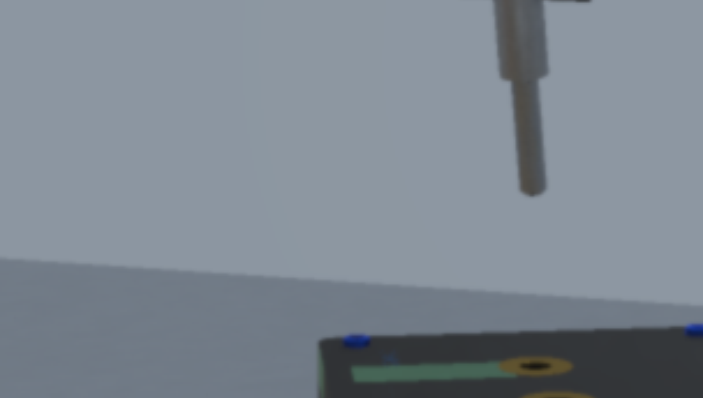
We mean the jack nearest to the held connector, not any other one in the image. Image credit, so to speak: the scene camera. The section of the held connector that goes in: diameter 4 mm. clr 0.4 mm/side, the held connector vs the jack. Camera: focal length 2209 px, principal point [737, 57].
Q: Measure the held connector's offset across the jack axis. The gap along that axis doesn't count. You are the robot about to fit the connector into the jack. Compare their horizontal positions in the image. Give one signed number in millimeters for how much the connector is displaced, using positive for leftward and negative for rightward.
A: +0.6 mm

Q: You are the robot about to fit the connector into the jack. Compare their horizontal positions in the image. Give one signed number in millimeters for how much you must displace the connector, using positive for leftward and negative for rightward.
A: -0.6 mm

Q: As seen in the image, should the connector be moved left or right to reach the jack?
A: Right

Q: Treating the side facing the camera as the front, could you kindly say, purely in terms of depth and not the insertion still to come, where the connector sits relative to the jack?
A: Behind it

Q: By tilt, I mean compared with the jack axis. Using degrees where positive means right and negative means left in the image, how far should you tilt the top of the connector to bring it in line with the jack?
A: 5°

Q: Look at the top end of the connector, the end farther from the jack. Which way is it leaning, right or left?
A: Left

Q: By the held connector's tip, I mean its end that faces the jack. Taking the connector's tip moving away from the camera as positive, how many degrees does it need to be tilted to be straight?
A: -12°
